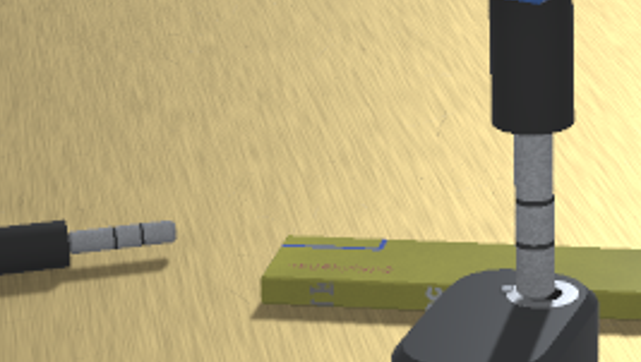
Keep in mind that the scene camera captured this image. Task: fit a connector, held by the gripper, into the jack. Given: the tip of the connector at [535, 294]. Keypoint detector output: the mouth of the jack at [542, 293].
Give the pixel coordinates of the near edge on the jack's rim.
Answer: [542, 301]

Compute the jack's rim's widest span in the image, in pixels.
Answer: 40 px

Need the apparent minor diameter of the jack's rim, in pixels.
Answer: 16 px

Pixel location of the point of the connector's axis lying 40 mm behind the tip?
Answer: [531, 62]

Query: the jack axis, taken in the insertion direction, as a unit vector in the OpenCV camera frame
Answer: [0.03, 0.94, 0.33]

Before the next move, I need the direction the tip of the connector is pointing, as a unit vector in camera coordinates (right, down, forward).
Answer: [0.03, 0.94, 0.33]

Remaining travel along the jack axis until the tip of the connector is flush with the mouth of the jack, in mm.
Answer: 0.6 mm

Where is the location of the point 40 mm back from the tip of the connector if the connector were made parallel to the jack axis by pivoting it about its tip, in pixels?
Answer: [530, 62]

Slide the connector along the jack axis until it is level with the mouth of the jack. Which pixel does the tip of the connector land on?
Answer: [535, 297]

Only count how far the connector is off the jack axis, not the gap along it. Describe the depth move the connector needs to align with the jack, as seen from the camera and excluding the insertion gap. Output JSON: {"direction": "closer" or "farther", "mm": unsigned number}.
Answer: {"direction": "farther", "mm": 1.6}

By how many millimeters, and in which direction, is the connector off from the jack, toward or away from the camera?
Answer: 1.6 mm toward the camera

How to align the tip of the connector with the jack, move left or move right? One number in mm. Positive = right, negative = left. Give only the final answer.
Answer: 1.1

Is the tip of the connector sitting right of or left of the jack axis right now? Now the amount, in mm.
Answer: left, 1.1 mm
